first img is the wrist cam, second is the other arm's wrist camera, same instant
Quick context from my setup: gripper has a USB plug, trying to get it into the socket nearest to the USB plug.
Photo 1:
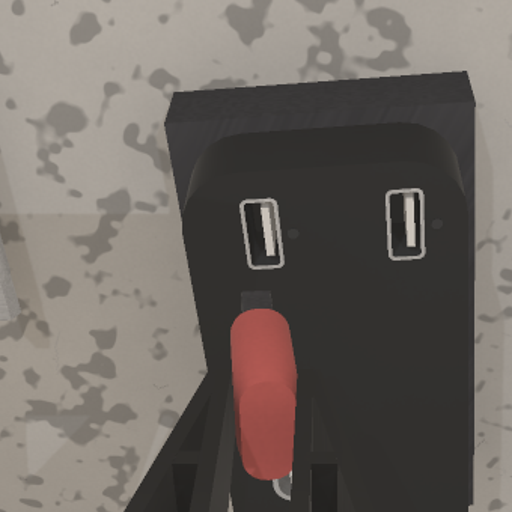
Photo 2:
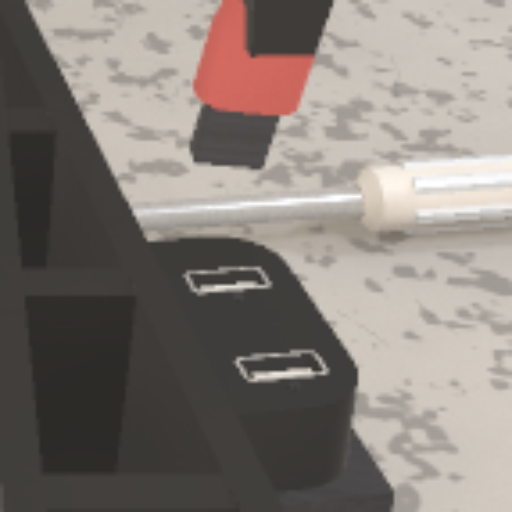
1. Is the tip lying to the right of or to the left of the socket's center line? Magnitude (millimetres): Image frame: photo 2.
2.3 mm left
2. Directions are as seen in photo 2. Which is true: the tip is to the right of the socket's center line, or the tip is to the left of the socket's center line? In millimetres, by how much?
2.3 mm left
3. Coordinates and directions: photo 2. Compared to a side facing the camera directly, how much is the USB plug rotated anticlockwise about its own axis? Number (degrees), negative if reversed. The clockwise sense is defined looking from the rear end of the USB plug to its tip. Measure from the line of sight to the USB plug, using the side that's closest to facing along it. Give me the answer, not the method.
24
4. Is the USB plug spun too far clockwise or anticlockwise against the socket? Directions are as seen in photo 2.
clockwise
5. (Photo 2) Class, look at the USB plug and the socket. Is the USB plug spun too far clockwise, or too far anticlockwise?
clockwise
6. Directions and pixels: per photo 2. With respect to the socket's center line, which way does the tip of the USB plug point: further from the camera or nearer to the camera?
further
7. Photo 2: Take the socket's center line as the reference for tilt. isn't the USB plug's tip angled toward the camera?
no
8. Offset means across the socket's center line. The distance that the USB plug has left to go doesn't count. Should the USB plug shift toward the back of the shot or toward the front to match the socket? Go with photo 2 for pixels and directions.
Toward the back
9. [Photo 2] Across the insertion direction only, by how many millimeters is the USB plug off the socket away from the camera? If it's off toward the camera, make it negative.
-1.2 mm
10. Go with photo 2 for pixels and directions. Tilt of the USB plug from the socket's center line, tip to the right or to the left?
left
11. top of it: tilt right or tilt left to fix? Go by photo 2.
left
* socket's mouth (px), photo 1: (262, 234)
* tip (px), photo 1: (257, 325)
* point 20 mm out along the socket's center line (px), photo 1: (255, 298)
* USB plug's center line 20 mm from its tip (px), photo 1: (264, 388)
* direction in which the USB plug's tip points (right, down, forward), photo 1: [-0.11, -0.45, 0.88]
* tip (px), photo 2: (225, 159)
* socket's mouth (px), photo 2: (227, 279)
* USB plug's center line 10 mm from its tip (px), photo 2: (241, 109)
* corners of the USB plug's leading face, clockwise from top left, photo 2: (187, 148), (255, 154), (263, 170), (194, 164)
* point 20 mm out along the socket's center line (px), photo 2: (237, 177)
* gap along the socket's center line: 23.6 mm
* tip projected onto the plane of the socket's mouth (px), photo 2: (213, 281)
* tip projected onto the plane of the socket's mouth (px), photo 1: (265, 247)
